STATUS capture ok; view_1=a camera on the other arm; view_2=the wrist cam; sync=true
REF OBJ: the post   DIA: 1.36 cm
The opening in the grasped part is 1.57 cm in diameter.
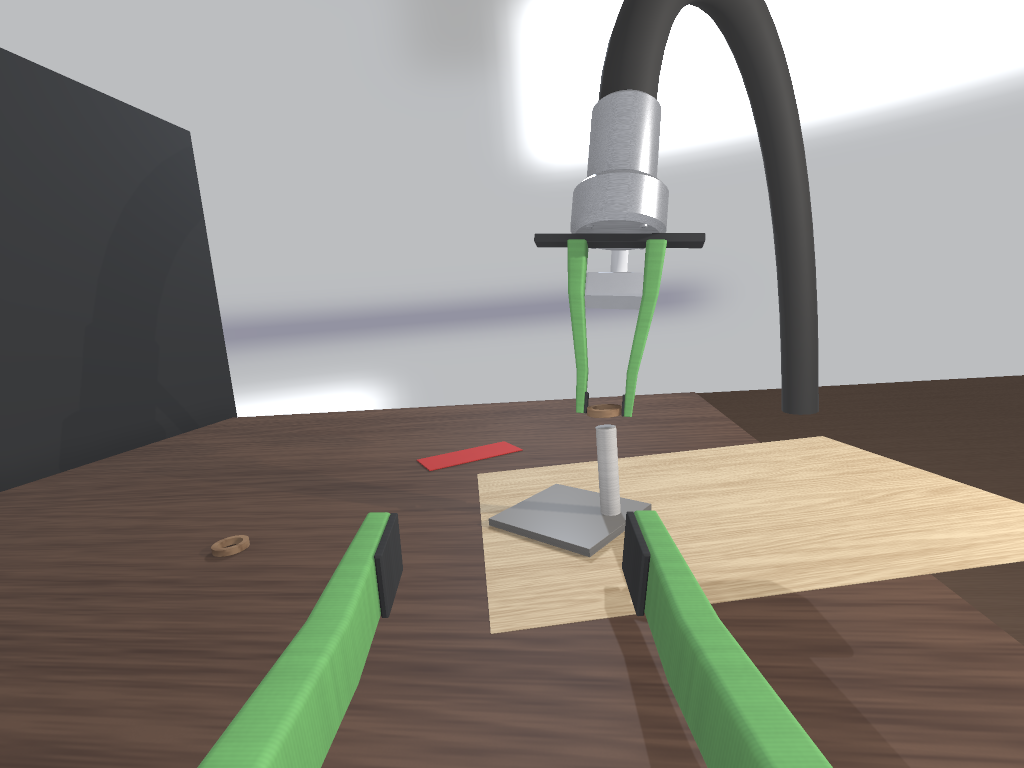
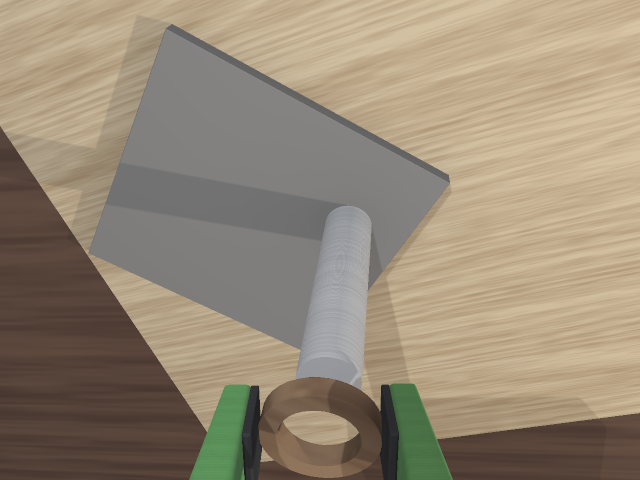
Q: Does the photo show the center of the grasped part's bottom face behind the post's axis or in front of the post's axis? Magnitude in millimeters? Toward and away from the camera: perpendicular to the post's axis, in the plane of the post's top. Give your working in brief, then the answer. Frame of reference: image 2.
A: Image 2: leading end at [321, 418], post at [328, 381]
Image 1: leading end at [604, 414], post at [605, 427]
Let g be the gap along the axis, d the offset away from image 2's camera, and s the offset to the right in image 2
s ≈ -0.4 mm
In image 2 it looks 7.1 mm out along the axis: 0.74 g + 0.67 d = 7.1
In image 1 it looks 8.4 mm out along the axis: 0.97 g - 0.24 d - 0.04 s = 8.4
Solving: g = 8.8 mm, d = 0.8 mm
So: behind, 0.8 mm
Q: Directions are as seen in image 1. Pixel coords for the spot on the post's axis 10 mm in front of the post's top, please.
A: [605, 412]
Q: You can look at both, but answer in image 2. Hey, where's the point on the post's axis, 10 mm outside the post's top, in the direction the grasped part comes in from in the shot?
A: [323, 421]
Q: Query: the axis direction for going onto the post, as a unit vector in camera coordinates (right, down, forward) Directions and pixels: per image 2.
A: [0.11, -0.55, 0.83]
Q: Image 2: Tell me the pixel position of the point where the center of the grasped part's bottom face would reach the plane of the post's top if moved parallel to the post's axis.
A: [326, 383]
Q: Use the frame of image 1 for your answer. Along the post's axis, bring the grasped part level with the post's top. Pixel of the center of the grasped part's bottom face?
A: [605, 427]
